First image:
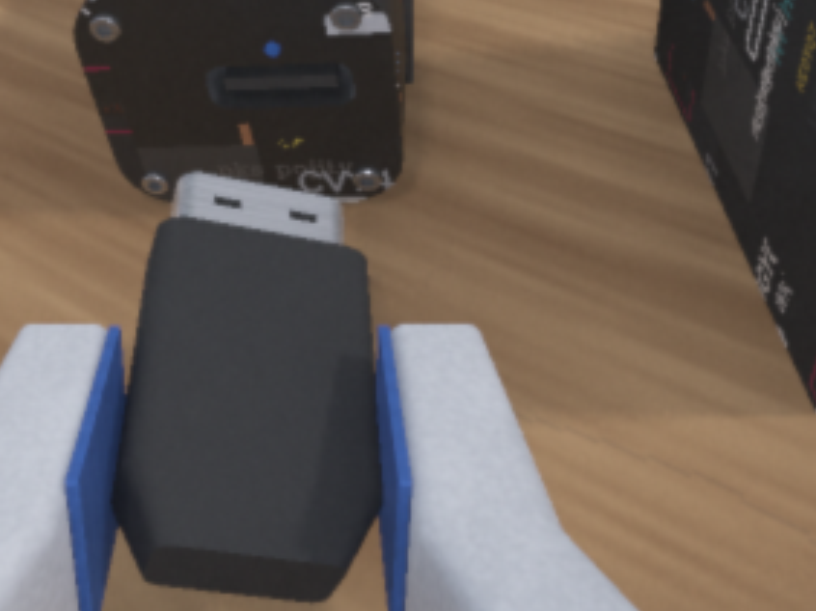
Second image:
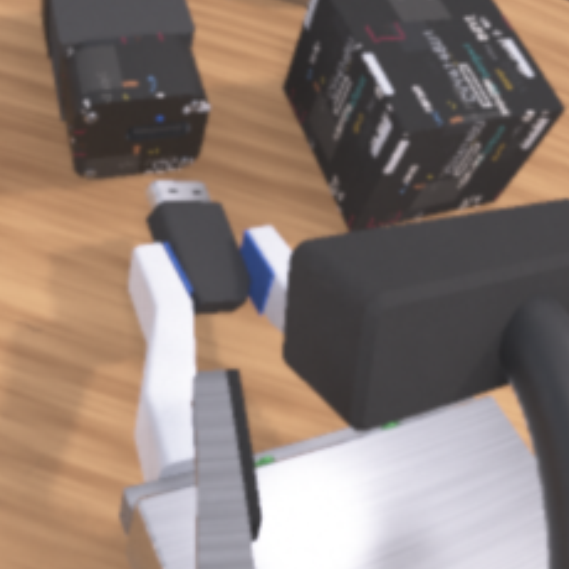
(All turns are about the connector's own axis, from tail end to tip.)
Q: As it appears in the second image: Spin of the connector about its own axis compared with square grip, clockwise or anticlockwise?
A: Clockwise
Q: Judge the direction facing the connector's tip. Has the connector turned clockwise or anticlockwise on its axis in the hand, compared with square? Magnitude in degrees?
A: Anticlockwise, 15.7°
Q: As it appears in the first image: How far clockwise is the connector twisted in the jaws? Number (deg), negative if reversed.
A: 15.7
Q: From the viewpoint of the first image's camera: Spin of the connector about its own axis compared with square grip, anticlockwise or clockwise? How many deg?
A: Clockwise, 15.7°
